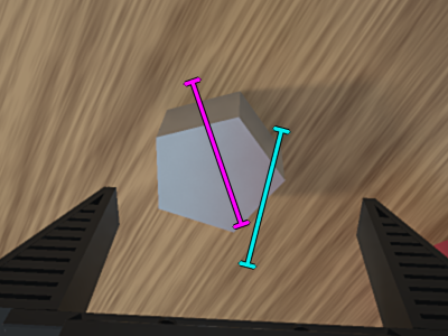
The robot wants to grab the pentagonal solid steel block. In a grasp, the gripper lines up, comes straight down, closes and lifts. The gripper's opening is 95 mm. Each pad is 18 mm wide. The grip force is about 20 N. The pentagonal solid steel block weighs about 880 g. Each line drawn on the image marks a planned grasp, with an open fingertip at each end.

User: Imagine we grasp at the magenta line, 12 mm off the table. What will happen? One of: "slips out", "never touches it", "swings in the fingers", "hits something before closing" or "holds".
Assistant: holds
